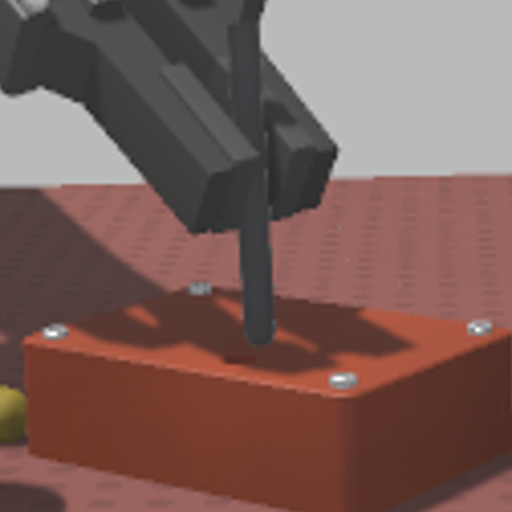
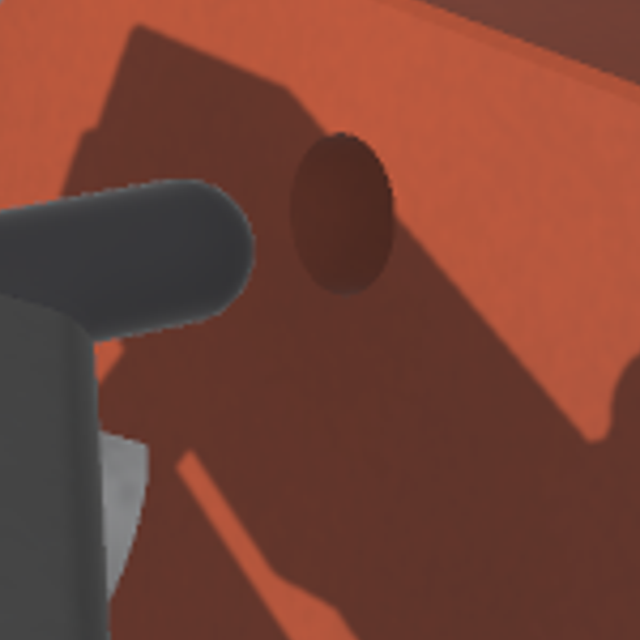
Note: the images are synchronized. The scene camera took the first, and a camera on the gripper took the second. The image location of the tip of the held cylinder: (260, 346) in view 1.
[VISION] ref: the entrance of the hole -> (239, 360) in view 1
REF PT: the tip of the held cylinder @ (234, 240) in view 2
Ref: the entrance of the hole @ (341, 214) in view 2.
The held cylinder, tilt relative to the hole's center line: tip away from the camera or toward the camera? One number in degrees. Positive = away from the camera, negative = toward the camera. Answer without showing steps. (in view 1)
-6

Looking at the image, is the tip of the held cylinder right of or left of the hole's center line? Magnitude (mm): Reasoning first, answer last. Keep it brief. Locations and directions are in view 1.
Tip at (260, 346), hole at (239, 360)
Gap along the axis ≈ 2.6 mm
Pushed straight in, it lands at (261, 359)
Its miss has a component of 21.5 px right
Scale that way ≈ 5.43 px/mm
Offset = 21.5 / 5.43 = 4.0 mm
Answer: Right, 4.0 mm

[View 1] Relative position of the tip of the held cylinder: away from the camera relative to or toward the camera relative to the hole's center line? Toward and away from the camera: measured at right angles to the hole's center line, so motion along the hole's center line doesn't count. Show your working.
View 1: tip at (260, 346), hole at (239, 360)
View 2: tip at (234, 240), hole at (341, 214)
Let g be the gap along the axis, d the offset away from view 1's camera, and s the offset to the right in view 1
s ≈ 4.0 mm
In view 1 it looks 2.3 mm out along the axis: 0.97 g + 0.25 d = 2.3
In view 2 it looks 0.8 mm across the axis (down is positive): 0.94 d + 0.35 s = 0.8
Solving: g = 2.5 mm, d = -0.6 mm
Answer: Toward

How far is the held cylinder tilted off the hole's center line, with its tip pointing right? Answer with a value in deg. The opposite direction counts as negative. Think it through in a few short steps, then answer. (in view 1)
Tip at (260, 346)
50 mm back along its center line: (245, 72)
If it were straight, that would be at (249, 75)
The difference has a component of 4.2 px left
At about 5.47 px/mm, that's 4.2 / 5.47 = 0.8 mm
Its rear end leans asin(0.8 / 50) = 1° that way, so its tip points right
Answer: 1

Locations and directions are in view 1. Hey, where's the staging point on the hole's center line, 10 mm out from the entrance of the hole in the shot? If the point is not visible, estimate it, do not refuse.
(237, 306)

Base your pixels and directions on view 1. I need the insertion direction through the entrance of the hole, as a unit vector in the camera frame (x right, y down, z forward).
[0.04, 0.99, 0.11]

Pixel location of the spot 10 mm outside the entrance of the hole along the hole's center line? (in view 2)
(148, 225)

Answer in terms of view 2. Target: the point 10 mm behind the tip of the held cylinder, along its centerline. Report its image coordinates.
(49, 277)

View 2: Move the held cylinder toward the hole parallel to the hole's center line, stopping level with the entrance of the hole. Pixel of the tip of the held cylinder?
(282, 237)

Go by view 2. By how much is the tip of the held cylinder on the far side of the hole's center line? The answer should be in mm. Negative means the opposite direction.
3.9

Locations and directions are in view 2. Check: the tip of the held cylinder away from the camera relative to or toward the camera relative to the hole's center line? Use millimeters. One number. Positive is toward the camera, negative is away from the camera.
-3.9
